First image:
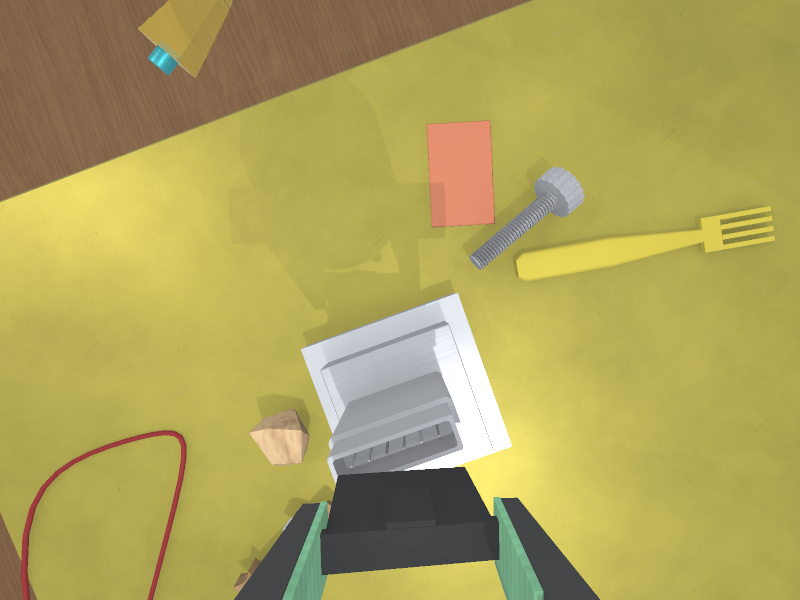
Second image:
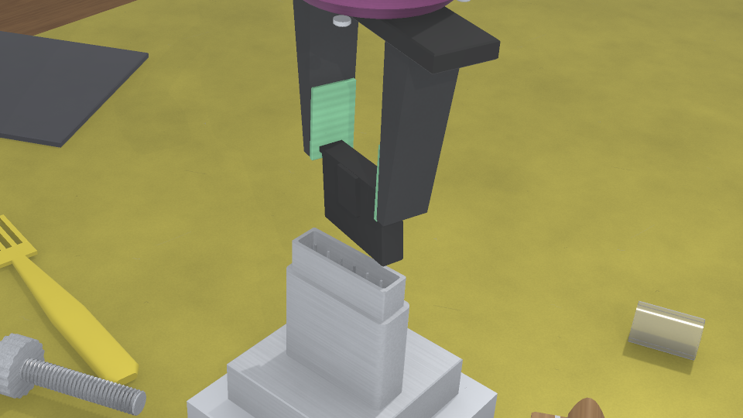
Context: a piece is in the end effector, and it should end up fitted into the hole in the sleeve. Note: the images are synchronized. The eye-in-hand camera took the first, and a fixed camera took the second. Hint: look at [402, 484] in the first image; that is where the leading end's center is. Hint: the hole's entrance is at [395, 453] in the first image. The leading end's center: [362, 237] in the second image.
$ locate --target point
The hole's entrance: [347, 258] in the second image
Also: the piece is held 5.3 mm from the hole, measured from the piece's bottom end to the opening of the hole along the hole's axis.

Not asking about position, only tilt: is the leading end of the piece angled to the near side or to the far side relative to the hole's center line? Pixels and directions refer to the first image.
far side
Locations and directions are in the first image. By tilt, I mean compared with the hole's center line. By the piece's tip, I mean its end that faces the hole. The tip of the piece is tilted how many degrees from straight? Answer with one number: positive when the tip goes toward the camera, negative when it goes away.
-2°
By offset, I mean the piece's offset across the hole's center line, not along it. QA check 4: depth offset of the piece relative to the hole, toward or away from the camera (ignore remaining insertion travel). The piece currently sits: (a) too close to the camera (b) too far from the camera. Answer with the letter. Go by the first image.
b
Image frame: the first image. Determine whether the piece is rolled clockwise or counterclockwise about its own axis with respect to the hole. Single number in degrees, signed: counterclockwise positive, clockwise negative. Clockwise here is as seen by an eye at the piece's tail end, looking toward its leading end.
-18
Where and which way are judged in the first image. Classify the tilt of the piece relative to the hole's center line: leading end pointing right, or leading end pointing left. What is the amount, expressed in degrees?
left, 4°
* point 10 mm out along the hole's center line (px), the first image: [394, 469]
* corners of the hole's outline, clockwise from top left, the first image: [331, 461], [449, 419], [458, 446], [341, 487]
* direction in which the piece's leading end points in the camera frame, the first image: [-0.08, -0.01, 1.00]
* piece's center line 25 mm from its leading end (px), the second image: [361, 173]
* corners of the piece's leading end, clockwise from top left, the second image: [324, 216], [344, 209], [404, 259], [382, 267]
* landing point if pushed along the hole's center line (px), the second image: [361, 249]
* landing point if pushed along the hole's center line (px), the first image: [402, 475]
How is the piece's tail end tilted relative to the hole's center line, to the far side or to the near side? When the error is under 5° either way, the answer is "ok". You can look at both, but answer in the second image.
ok
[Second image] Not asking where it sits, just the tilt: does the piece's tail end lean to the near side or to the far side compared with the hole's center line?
far side
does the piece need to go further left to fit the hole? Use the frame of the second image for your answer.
yes
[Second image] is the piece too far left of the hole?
no
